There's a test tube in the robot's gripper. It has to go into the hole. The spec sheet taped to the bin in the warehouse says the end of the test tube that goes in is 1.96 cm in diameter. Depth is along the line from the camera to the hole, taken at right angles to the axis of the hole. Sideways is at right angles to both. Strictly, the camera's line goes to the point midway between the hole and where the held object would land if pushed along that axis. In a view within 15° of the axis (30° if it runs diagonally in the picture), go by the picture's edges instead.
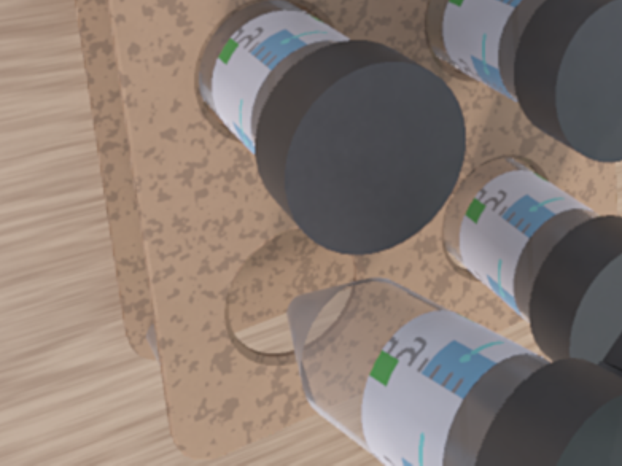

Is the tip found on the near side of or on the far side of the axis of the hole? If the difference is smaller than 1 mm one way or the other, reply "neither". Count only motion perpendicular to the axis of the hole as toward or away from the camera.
far side
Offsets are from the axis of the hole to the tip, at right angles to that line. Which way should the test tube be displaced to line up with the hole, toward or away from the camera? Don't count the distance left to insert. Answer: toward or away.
toward
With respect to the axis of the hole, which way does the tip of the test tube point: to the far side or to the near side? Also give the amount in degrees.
2° to the far side
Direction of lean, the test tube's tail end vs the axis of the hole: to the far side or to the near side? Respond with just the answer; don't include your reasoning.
near side
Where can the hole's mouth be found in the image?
[297, 295]
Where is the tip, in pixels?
[300, 310]
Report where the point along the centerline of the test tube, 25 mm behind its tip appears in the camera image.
[391, 367]
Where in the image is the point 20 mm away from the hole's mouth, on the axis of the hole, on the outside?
[349, 361]
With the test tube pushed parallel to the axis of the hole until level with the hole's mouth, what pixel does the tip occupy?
[296, 304]
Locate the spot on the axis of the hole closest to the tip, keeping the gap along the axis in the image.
[301, 300]
